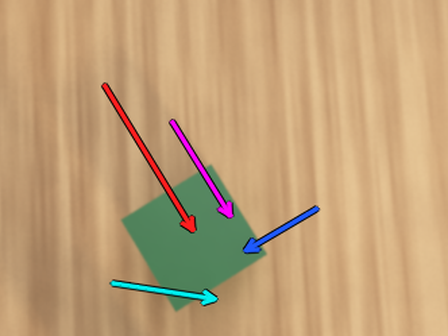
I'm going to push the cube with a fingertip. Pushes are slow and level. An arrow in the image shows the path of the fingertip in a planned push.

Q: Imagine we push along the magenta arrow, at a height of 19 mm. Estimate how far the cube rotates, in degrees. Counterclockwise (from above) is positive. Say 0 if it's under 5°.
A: -47

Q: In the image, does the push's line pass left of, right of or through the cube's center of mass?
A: Right of it

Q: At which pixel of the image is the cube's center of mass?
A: [197, 236]

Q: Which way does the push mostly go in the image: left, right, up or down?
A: down
